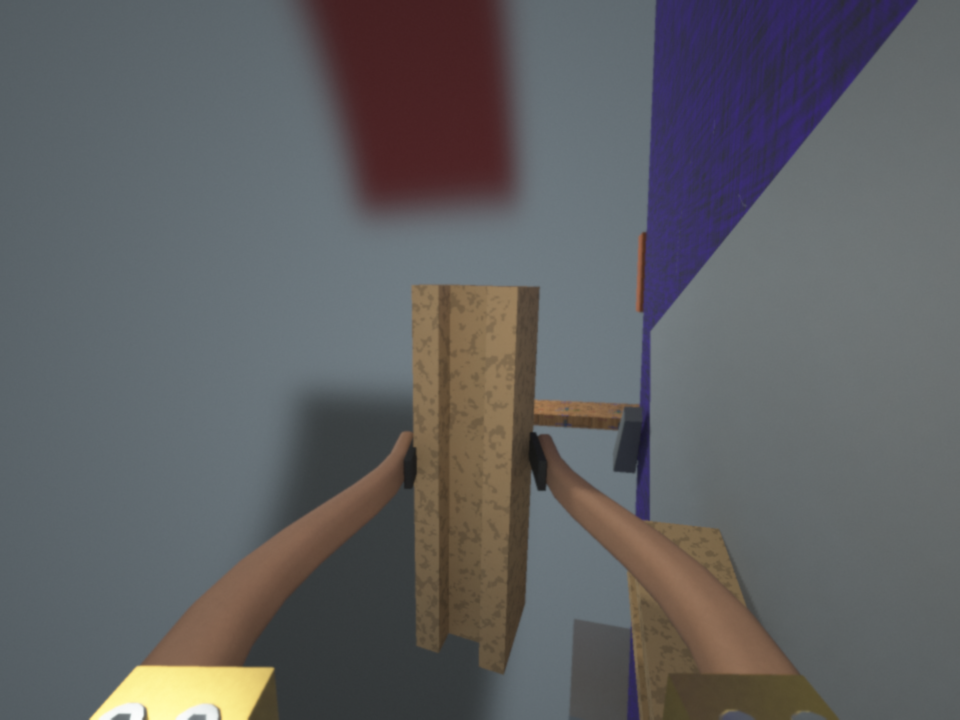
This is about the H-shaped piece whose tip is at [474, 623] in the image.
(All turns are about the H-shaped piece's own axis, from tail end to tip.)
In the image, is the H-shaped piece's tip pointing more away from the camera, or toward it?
Away
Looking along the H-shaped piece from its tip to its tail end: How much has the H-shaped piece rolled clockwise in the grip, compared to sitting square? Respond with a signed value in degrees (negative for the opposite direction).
-19
